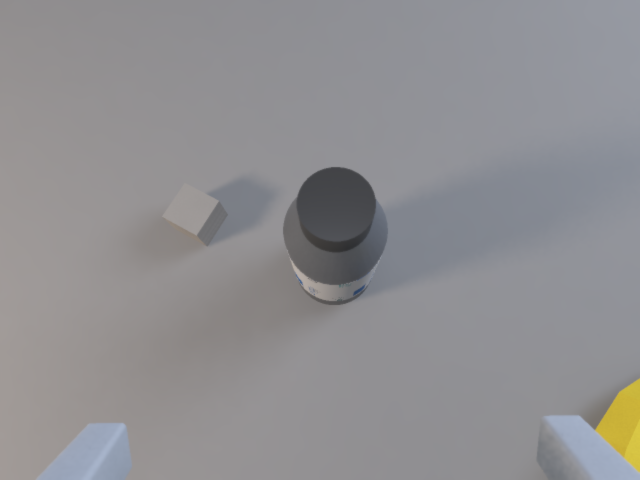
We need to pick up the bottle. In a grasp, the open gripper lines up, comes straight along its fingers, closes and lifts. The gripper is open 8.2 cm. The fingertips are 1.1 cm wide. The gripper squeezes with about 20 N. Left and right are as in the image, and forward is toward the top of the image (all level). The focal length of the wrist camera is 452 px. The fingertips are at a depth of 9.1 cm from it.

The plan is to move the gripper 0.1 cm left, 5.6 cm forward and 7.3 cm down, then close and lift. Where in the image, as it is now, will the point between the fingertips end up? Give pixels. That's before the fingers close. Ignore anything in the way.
(328, 261)

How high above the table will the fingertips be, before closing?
7.5 cm

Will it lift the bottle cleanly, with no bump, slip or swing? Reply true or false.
false
